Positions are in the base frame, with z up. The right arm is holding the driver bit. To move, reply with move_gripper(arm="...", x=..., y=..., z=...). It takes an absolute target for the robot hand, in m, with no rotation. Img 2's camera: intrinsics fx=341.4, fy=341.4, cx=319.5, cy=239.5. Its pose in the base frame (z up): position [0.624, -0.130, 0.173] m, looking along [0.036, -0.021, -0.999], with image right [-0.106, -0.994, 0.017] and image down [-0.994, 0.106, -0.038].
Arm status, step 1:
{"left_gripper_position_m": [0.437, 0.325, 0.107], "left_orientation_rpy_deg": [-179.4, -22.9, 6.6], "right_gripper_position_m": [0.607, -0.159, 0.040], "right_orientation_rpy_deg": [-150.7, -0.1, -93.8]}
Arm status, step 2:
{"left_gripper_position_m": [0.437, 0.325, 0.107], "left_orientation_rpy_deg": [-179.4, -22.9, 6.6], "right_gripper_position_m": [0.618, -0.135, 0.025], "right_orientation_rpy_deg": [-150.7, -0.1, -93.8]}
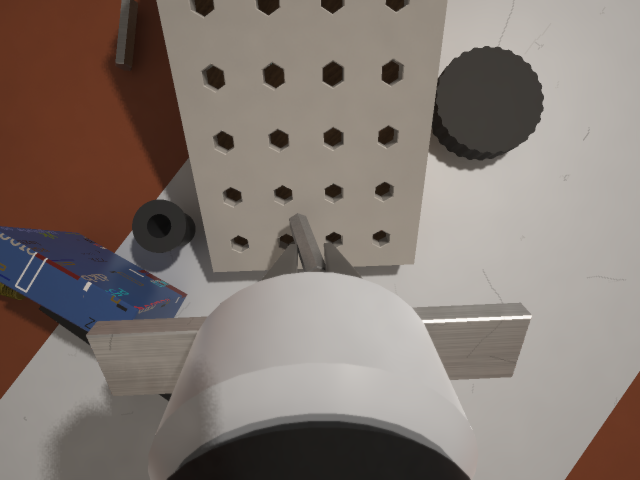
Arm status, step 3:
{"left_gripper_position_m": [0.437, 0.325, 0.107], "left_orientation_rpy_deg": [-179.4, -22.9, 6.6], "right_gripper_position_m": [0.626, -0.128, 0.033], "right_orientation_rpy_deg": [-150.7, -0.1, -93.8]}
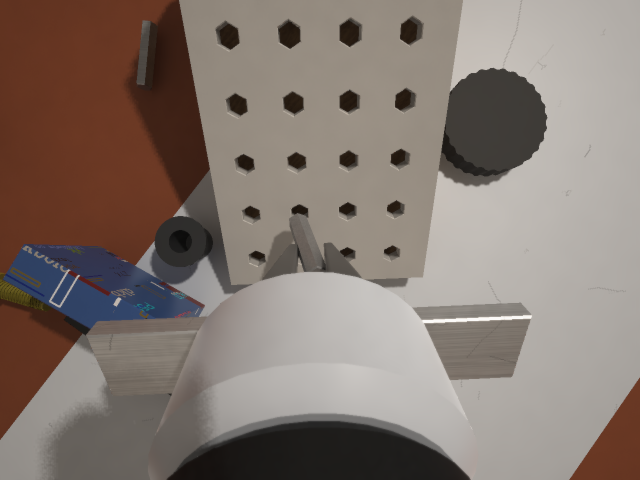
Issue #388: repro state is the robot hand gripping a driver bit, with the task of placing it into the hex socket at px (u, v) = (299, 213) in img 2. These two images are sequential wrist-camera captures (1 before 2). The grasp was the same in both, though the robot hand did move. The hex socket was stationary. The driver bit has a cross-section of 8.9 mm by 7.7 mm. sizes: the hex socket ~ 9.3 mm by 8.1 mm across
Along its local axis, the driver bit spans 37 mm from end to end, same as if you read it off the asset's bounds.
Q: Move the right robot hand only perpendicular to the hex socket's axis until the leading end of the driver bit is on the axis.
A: move_gripper(arm="right", x=0.626, y=-0.129, z=0.033)
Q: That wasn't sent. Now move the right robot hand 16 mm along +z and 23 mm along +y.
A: move_gripper(arm="right", x=0.626, y=-0.105, z=0.049)
